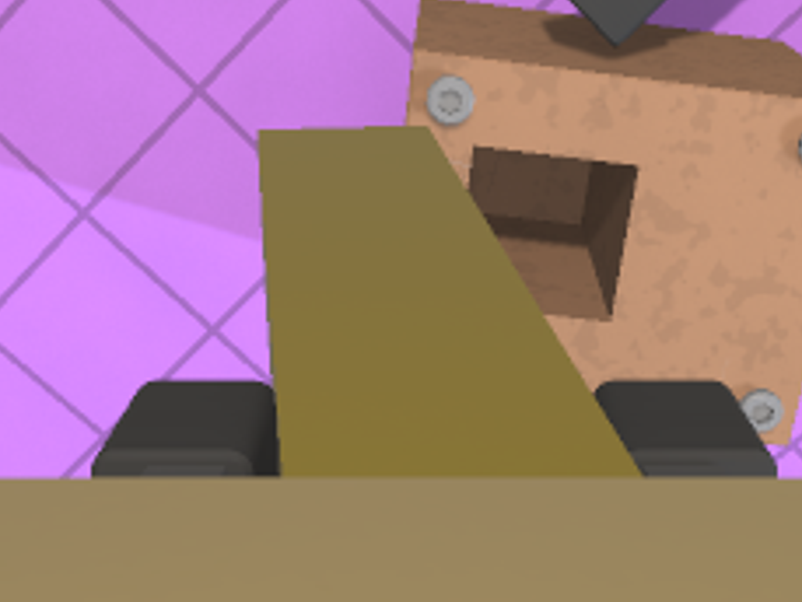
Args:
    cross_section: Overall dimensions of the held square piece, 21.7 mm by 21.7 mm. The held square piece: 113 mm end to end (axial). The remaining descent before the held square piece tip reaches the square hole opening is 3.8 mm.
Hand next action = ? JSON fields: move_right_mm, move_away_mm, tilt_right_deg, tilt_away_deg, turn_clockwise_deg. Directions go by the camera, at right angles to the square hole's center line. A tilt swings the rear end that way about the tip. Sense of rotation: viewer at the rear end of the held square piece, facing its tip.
{"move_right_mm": 26.5, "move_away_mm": 4.6, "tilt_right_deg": -8, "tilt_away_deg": 1, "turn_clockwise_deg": 7}
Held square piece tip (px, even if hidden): (344, 208)
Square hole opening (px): (543, 236)
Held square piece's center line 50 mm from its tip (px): (380, 337)
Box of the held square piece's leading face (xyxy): [265, 131, 419, 283]
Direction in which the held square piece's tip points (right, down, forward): [-0.13, -0.40, 0.91]
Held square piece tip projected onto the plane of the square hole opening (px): (346, 201)
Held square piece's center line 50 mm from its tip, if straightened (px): (310, 343)
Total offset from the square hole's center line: 26.9 mm
